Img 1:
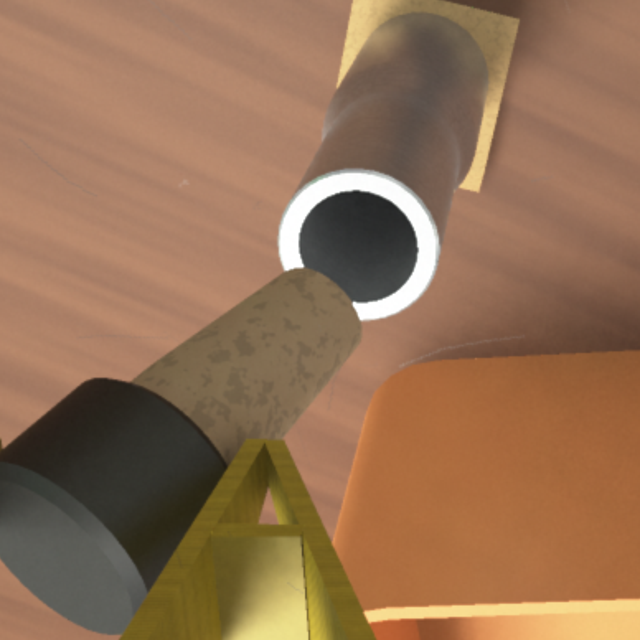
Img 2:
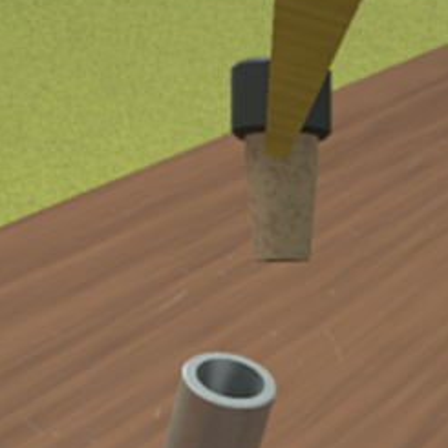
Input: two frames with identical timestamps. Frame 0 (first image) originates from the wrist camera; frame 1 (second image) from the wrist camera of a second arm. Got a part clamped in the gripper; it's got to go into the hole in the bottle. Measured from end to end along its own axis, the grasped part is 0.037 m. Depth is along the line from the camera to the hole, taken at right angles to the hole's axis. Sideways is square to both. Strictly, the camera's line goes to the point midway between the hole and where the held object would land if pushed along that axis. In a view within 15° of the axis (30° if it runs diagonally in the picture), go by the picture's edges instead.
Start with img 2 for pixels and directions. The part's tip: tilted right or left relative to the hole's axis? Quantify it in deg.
15.6 degrees right

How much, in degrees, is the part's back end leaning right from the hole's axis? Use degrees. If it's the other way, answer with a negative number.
-15.6

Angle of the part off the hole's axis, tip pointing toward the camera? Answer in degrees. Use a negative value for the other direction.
30.4

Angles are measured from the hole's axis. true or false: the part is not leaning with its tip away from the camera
true

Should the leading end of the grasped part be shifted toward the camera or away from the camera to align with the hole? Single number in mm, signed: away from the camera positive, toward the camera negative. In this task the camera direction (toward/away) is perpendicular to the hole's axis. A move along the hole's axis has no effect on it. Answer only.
0.0
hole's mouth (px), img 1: [358, 247]
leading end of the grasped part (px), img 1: [319, 311]
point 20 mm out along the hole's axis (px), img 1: [333, 312]
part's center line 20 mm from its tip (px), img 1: [185, 435]
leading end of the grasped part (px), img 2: [282, 260]
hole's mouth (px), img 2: [230, 378]
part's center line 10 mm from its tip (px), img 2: [282, 207]
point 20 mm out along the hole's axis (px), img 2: [253, 293]
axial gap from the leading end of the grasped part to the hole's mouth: 28.6 mm
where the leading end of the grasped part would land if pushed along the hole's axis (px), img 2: [248, 383]
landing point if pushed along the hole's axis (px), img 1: [357, 217]

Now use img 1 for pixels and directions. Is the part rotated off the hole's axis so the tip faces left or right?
right
